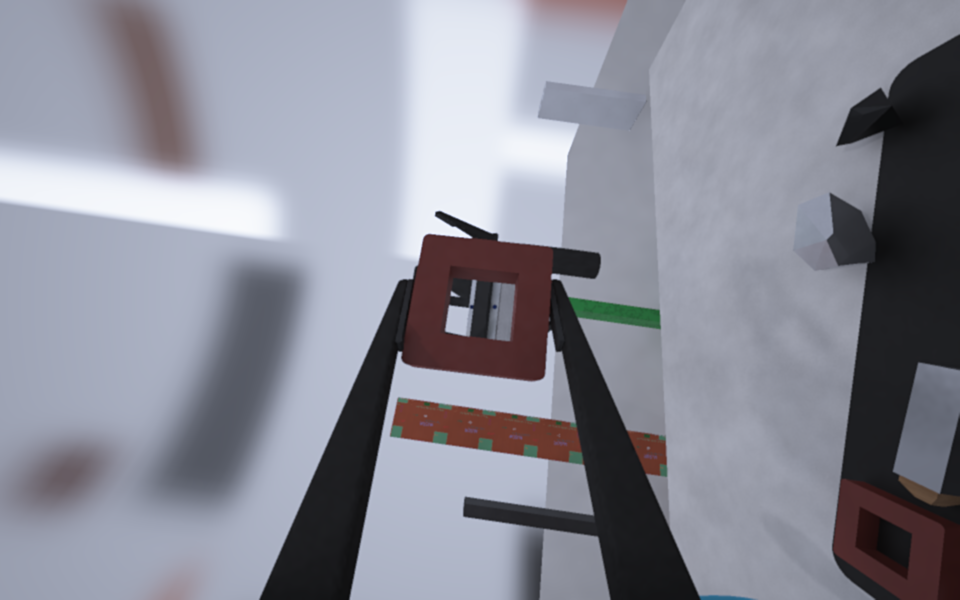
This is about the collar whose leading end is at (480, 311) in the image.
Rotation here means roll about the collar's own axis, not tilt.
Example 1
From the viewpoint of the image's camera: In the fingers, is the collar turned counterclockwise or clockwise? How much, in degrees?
clockwise, 7 deg

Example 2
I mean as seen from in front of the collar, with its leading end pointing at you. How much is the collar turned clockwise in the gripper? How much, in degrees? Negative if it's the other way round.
-7

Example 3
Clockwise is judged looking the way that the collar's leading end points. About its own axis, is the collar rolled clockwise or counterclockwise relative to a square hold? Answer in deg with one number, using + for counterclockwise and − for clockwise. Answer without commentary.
-7

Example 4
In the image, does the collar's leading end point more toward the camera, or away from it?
away
